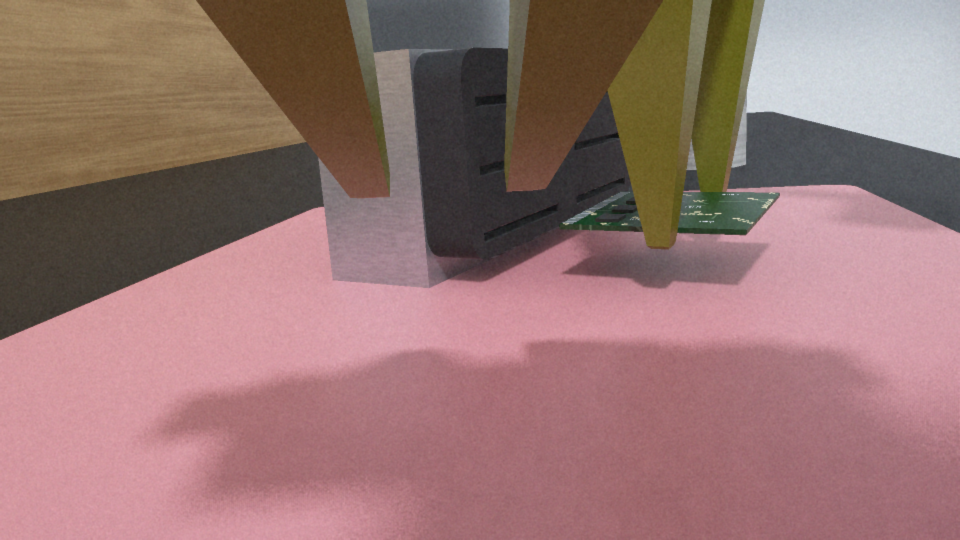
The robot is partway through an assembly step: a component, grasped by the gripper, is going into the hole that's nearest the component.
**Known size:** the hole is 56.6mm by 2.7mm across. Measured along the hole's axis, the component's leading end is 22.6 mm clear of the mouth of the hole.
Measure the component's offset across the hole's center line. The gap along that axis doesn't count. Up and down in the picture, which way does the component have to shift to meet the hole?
Down
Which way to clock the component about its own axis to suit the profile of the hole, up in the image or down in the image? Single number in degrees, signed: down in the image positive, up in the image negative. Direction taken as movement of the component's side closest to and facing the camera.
-1.7
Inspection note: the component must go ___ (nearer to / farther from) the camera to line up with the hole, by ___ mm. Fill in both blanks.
Nearer to, 4 mm
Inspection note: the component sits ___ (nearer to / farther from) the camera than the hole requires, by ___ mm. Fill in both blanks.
Farther from, 4 mm
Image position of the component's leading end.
(592, 208)
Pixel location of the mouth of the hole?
(525, 221)
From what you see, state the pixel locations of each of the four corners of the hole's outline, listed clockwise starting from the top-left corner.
(484, 233), (558, 203), (558, 211), (485, 242)
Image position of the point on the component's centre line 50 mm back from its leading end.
(749, 211)
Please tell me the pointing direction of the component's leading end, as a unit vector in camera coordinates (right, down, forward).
[-0.87, -0.06, 0.49]
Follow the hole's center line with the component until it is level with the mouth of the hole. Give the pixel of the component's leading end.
(531, 207)
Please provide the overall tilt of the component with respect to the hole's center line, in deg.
0.0°
